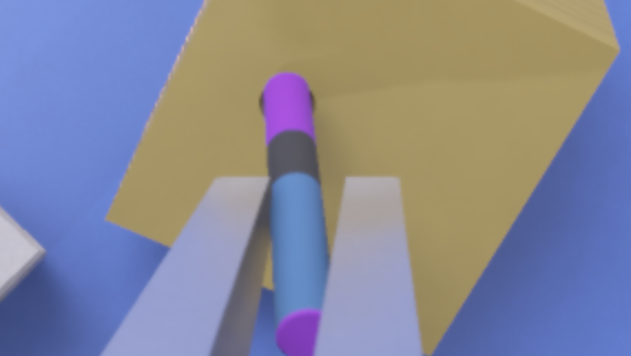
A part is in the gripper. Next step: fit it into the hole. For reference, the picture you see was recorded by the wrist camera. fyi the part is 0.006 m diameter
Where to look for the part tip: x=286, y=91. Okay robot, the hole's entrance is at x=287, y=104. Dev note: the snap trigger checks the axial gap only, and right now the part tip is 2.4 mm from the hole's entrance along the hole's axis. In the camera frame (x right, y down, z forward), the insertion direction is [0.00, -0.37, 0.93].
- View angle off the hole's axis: 28°

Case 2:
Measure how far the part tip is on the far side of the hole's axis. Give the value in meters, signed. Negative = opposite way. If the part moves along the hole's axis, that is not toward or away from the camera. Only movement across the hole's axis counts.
-0.0030

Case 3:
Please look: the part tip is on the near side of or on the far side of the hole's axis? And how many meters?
Near side, 0.0030 m
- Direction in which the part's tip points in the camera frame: [-0.14, -0.37, 0.92]
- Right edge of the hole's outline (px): x=315, y=110

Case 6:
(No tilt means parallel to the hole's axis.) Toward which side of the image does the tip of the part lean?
Left
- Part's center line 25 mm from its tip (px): x=295, y=190
